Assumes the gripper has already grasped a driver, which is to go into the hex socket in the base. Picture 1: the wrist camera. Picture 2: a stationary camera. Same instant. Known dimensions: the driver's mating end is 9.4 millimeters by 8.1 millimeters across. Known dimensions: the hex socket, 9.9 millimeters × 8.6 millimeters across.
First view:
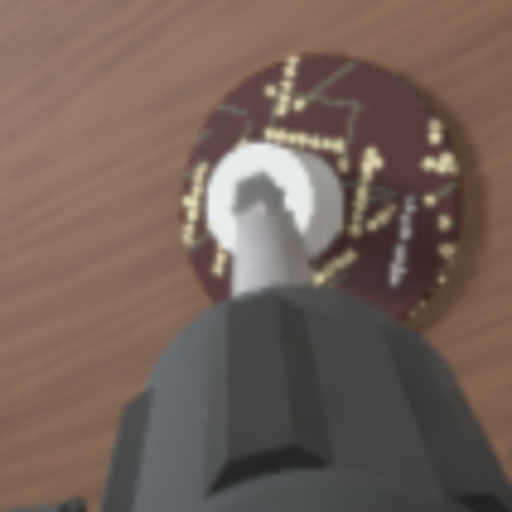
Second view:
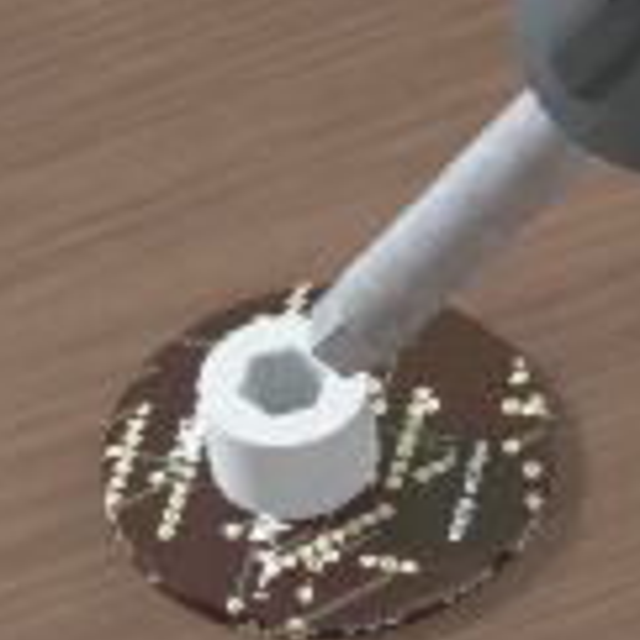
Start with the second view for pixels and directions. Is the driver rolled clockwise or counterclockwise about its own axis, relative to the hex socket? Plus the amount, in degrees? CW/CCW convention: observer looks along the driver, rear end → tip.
Counterclockwise, 16°
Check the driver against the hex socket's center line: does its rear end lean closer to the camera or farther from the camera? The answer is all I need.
Closer
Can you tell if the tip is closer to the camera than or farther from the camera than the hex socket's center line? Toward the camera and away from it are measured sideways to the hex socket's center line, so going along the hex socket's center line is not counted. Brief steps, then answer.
The second view: tip at [342, 340], hex socket at [283, 381]
The first view: tip at [267, 229], hex socket at [258, 201]
Let g be the gap along the axis, d the offset away from the second view's camera, and s the offset to the right in the second view
s ≈ 6.7 mm
In the second view it looks 3.3 mm out along the axis: 0.66 g + 0.75 d - 0.01 s = 3.3
In the first view it looks 3.8 mm across the axis (down is positive): -0.96 d - 0.28 s = 3.8
Solving: g = 11.8 mm, d = -5.9 mm
So: Closer
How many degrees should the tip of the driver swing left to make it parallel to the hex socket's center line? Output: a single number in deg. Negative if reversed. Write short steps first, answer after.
Tip at [342, 340]
50 mm back along its center line: [533, 152]
If it were straight, that would be at [297, 2]
The difference has a component of 212.0 px right
At about 10.33 px/mm, that's 212.0 / 10.33 = 20.5 mm
Its rear end leans asin(20.5 / 50) = 24° that way, so its tip points left
So: -24
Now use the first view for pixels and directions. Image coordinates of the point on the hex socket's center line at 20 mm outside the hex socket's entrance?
[194, 192]
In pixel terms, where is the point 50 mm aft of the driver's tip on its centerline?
[281, 340]
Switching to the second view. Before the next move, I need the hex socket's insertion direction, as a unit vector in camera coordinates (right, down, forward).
[0.03, 0.56, 0.83]
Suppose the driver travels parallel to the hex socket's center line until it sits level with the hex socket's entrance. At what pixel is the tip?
[352, 414]
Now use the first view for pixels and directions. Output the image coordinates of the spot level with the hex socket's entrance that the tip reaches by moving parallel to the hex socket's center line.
[302, 232]
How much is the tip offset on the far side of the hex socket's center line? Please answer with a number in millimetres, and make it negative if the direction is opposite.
-8.0
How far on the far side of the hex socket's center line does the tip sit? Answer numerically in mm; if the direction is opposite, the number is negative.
-8.0
